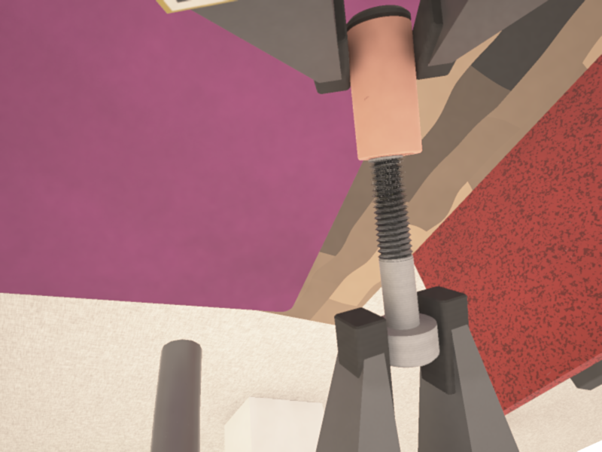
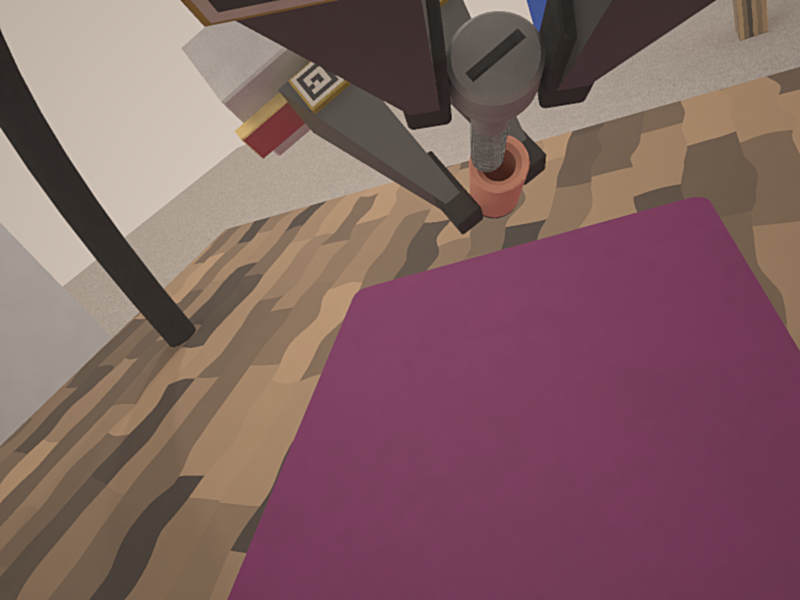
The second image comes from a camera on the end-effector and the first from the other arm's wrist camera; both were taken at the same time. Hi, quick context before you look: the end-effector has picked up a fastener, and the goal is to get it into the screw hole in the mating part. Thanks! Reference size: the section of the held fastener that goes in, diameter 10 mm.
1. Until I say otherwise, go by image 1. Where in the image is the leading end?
[385, 156]
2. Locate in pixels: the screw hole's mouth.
[389, 156]
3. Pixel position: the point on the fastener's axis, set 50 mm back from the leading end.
[403, 329]
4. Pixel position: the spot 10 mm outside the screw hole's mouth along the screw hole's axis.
[392, 190]
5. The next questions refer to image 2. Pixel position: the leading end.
[487, 156]
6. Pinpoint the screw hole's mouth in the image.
[498, 163]
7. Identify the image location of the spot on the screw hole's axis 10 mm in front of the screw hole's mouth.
[500, 151]
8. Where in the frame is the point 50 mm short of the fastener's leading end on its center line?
[493, 75]
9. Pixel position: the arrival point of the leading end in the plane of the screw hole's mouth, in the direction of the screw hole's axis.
[487, 157]
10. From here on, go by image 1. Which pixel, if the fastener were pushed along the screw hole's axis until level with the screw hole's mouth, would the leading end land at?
[385, 156]
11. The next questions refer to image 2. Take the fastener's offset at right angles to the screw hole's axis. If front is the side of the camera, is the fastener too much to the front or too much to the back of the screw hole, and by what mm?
Too much to the back, 2 mm.
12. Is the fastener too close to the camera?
No.
